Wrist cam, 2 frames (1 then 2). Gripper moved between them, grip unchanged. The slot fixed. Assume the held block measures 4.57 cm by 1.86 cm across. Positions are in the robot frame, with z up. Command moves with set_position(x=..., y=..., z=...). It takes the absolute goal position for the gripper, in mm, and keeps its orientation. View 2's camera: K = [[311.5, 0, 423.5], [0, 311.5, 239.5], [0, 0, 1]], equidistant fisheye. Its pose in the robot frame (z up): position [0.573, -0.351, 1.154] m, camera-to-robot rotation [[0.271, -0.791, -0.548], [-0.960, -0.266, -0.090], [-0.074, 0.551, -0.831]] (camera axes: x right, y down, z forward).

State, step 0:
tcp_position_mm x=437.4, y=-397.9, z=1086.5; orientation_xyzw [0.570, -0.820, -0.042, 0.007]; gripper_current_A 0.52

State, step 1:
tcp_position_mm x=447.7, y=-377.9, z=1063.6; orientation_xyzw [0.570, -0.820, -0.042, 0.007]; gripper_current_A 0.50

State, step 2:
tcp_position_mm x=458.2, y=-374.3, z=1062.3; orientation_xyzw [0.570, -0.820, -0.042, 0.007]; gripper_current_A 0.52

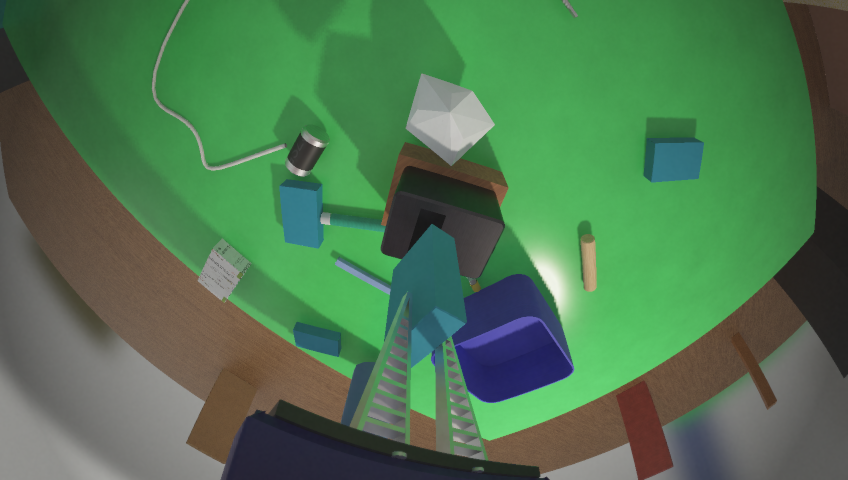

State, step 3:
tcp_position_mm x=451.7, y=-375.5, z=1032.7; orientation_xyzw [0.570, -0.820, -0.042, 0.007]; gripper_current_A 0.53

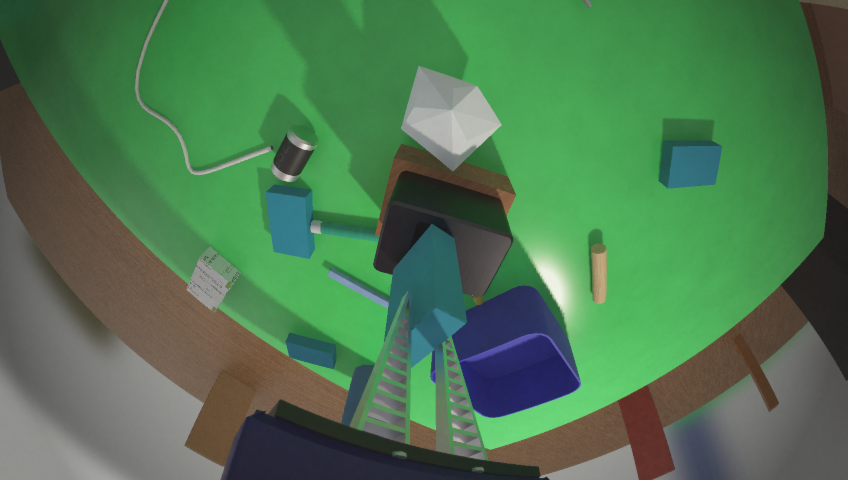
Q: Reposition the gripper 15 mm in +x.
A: set_position(x=466.7, y=-375.5, z=1032.7)
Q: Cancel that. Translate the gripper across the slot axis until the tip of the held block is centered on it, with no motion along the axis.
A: set_position(x=451.6, y=-375.5, z=1032.7)
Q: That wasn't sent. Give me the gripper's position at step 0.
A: x=437.4, y=-397.9, z=1086.5
